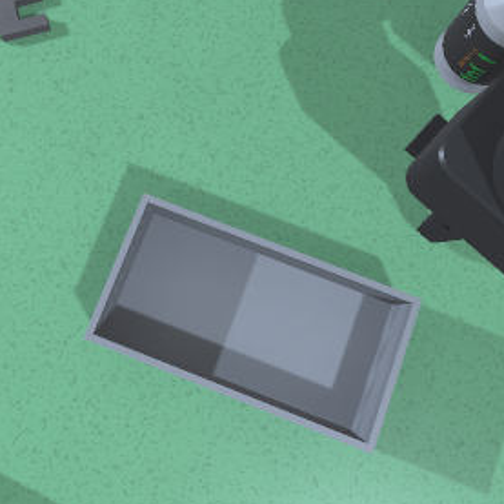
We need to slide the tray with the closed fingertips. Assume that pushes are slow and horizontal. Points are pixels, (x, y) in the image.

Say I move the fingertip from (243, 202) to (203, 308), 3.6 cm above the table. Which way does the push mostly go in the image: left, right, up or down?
down

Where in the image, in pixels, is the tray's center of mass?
(250, 318)

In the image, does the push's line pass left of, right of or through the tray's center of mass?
Left of it

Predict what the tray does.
It slides, and turns counterclockwise by about 30° (seen from above).
